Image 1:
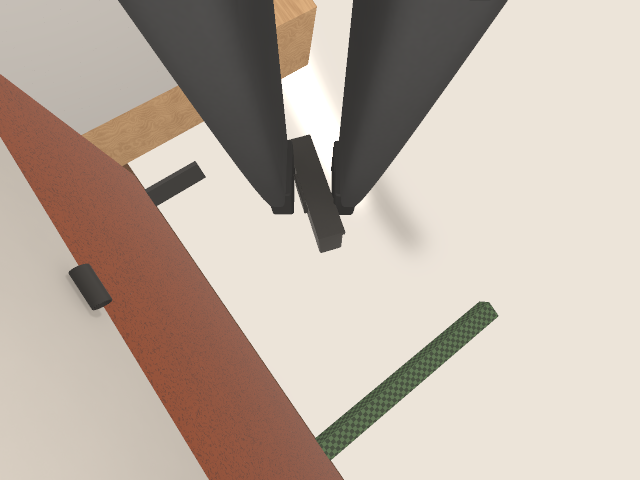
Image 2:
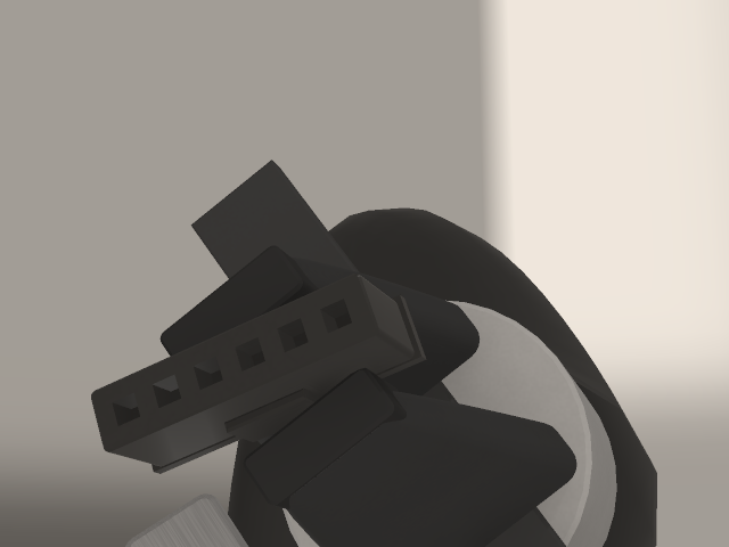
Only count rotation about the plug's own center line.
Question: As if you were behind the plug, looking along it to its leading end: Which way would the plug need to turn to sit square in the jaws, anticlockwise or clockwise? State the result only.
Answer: clockwise
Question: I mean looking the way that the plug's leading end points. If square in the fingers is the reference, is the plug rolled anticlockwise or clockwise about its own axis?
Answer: anticlockwise
